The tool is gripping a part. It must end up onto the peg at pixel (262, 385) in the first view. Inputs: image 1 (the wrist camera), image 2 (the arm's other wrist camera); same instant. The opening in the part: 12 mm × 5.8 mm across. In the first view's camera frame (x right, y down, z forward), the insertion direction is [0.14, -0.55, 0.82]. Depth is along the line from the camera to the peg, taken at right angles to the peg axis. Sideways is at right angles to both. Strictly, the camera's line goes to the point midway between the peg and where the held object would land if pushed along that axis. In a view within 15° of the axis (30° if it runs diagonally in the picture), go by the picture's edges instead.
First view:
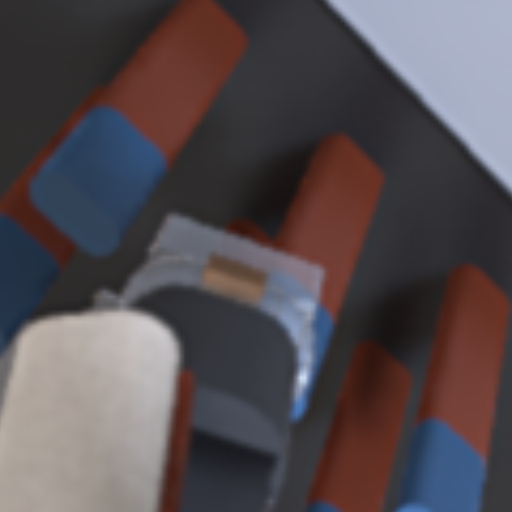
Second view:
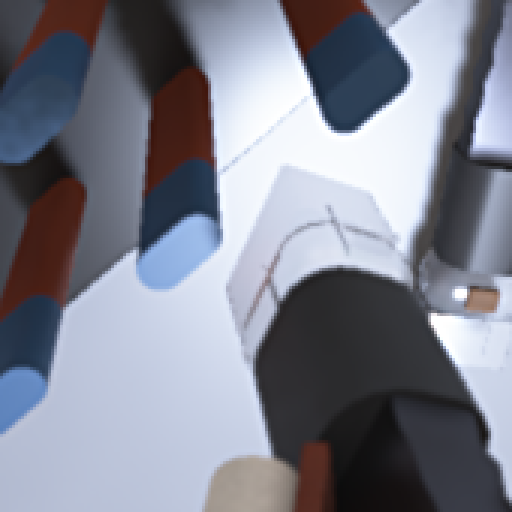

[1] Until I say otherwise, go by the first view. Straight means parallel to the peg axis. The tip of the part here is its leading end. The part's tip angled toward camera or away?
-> away

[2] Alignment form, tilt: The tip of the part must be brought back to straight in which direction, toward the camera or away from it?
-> The tip must be brought back 8° toward the camera.

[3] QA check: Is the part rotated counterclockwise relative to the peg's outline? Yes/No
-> Yes

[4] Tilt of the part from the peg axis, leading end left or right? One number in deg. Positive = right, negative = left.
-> -3

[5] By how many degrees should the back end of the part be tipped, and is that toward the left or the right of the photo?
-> 3°, toward the left.

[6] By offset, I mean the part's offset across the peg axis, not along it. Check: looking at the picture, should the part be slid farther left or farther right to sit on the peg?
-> Farther right

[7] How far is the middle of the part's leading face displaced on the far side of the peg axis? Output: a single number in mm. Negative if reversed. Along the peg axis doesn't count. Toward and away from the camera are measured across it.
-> -11.5

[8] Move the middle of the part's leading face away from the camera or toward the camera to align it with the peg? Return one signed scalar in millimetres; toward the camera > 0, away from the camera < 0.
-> -11.5
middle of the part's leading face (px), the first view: [230, 286]
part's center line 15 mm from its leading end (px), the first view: [212, 341]
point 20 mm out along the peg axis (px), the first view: [223, 484]
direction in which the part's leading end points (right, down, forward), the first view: [0.03, -0.46, 0.89]
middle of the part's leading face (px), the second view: [297, 240]
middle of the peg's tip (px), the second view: [179, 254]
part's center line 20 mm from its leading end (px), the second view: [335, 337]
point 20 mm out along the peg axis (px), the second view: [178, 336]
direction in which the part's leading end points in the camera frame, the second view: [-0.31, -0.57, 0.76]
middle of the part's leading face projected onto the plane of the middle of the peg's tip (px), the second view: [296, 235]
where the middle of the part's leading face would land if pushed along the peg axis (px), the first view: [234, 280]

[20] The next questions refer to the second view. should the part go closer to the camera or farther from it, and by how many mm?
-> farther from the camera, 1.0 mm

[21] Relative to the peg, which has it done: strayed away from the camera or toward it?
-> toward
